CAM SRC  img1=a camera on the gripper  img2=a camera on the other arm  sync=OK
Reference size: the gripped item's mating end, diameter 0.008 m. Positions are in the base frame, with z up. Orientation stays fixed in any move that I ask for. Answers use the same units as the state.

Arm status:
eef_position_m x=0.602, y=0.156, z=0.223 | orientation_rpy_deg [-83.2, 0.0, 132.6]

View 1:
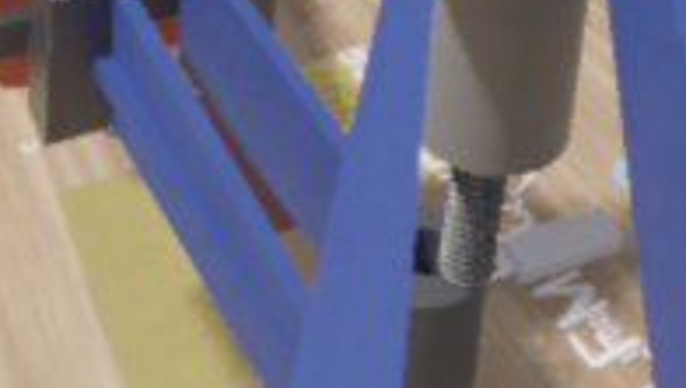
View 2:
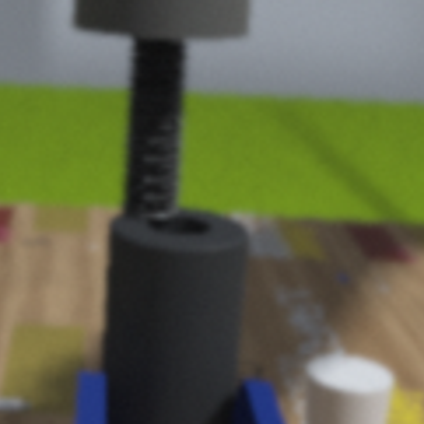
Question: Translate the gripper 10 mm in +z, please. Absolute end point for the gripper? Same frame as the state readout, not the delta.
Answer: x=0.602, y=0.156, z=0.233
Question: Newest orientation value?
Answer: [-83.2, 0.0, 132.6]
